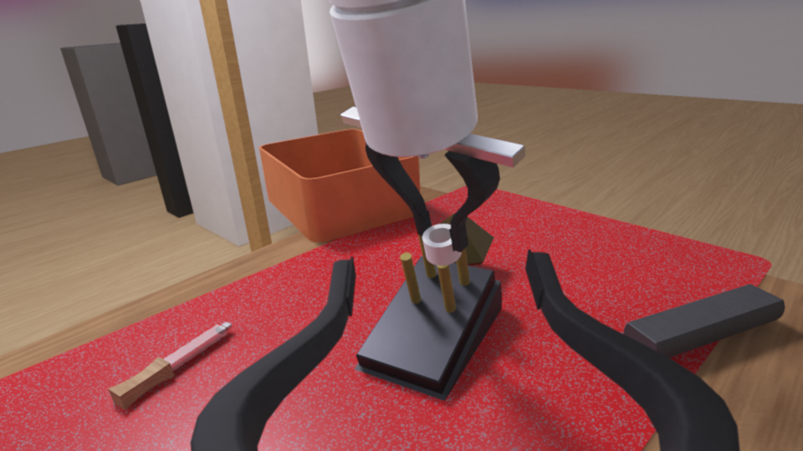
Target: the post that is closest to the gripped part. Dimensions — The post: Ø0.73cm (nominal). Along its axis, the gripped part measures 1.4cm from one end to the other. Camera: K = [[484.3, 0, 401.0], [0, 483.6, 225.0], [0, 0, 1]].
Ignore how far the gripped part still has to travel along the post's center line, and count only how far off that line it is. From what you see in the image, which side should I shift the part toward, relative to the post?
The left
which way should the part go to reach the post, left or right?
left
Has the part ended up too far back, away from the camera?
No
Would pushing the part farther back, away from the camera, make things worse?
No
